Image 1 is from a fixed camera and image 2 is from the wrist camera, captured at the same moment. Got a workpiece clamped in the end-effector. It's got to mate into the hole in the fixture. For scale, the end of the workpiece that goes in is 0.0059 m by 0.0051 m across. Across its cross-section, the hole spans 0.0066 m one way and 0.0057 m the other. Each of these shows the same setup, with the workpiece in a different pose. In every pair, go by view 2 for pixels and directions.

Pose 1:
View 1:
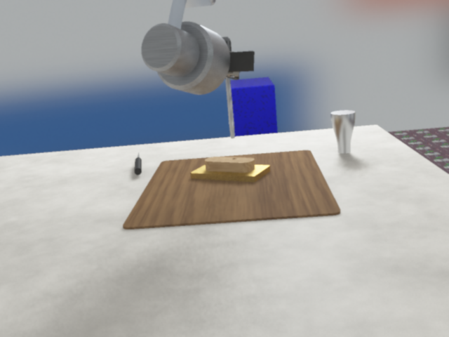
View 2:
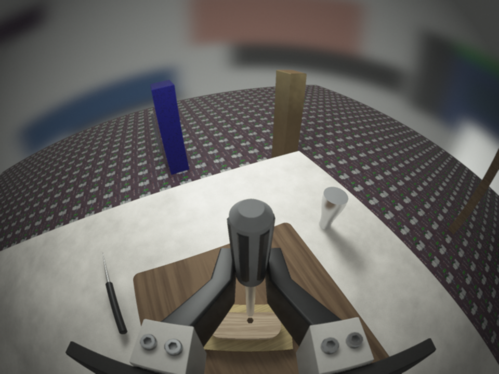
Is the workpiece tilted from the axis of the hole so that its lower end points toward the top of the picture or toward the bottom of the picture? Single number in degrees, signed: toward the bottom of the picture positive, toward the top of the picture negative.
0

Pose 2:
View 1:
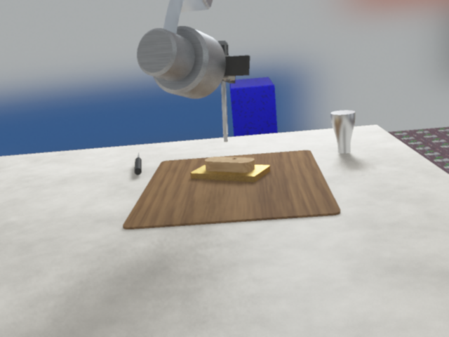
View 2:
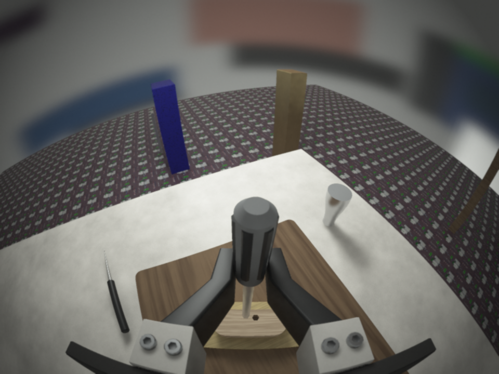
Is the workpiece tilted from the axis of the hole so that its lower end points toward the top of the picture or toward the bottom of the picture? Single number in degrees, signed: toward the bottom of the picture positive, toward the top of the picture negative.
1

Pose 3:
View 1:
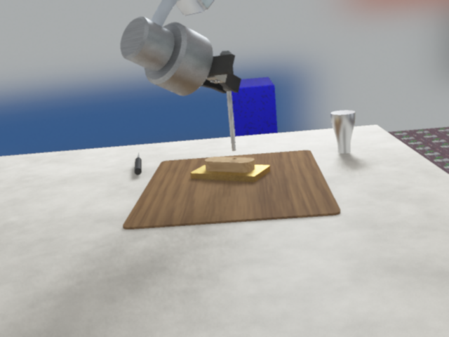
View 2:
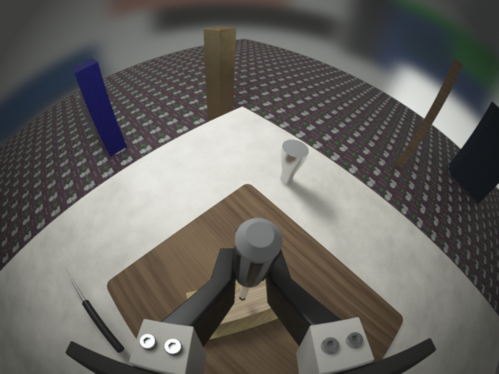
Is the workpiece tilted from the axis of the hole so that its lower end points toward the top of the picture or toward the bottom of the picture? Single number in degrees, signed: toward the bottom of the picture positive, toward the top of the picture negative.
0

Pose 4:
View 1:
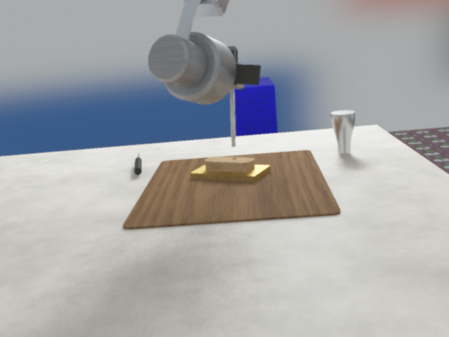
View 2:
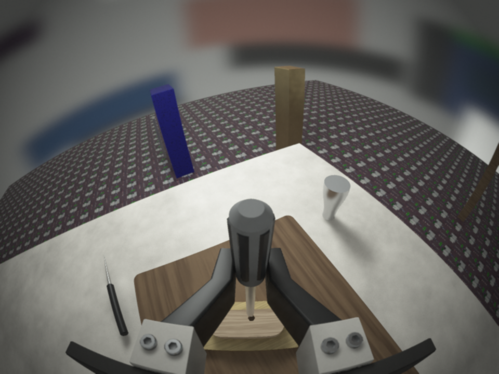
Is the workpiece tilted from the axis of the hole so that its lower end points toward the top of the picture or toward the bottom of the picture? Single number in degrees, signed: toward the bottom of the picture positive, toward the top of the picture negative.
0

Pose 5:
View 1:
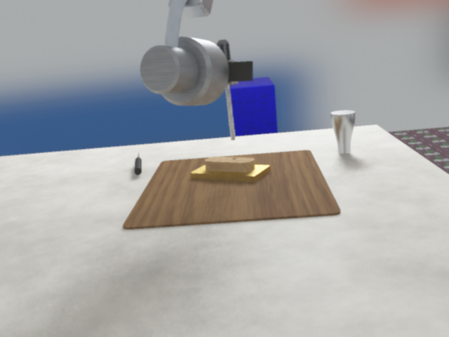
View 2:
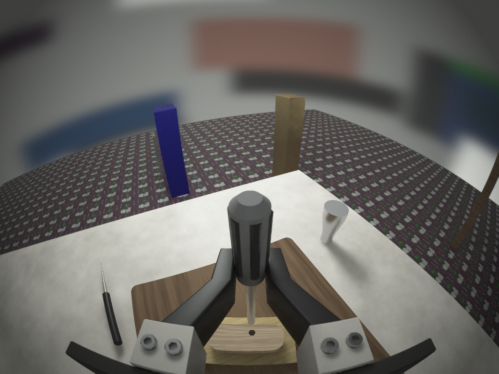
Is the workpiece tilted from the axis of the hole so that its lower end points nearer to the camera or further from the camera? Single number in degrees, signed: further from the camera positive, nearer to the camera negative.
2
